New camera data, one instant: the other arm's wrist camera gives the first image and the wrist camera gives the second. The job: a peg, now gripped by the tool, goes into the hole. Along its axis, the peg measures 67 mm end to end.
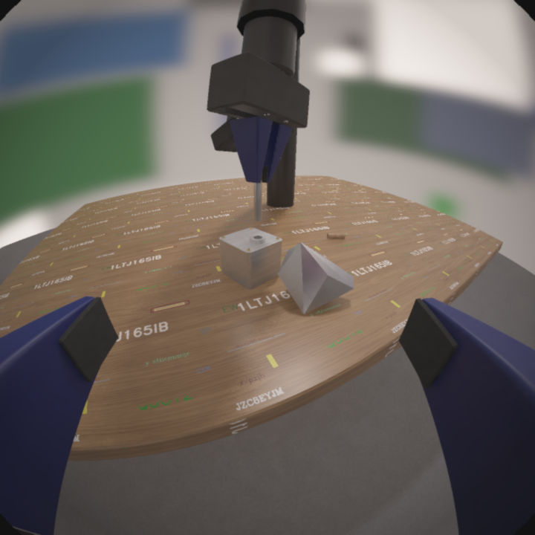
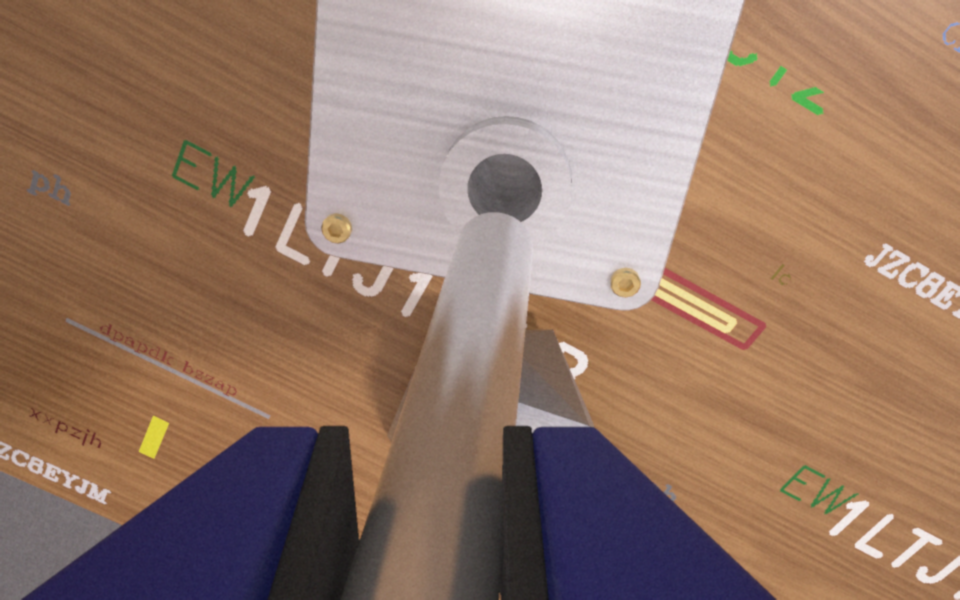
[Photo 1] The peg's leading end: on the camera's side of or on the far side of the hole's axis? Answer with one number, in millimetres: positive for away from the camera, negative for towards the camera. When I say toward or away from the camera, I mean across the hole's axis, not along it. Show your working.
Photo 1: tip at (257, 219), hole at (257, 237)
Photo 2: tip at (494, 248), hole at (504, 190)
Let g be the gap along the axis, d the offset away from photo 1's camera, and s the offset to the right in photo 1
s ≈ 0.0 mm
In photo 1 it looks 20.6 mm out along the axis: 0.92 g + 0.38 d = 20.6
In photo 2 it looks 7.0 mm out along the axis: 0.34 g - 0.72 d + 0.61 s = 7.0
Solving: g = 22.1 mm, d = 0.7 mm
Answer: +0.7

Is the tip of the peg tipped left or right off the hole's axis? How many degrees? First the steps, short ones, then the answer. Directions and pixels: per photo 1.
Tip at (257, 219)
30 mm back along its center line: (257, 194)
If it were straight, that would be at (257, 194)
The difference has a component of 0.0 px left
At about 0.89 px/mm, that's 0.0 / 0.89 = 0.0 mm
Its rear end leans asin(0.0 / 30) = 0° that way
Answer: 0°
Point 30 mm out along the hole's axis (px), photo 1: (257, 213)
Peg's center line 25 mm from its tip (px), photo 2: (472, 355)
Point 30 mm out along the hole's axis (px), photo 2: (485, 279)
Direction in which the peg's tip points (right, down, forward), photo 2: [0.10, -0.46, 0.88]
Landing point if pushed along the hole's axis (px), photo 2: (507, 188)
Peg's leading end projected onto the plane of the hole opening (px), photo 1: (257, 237)
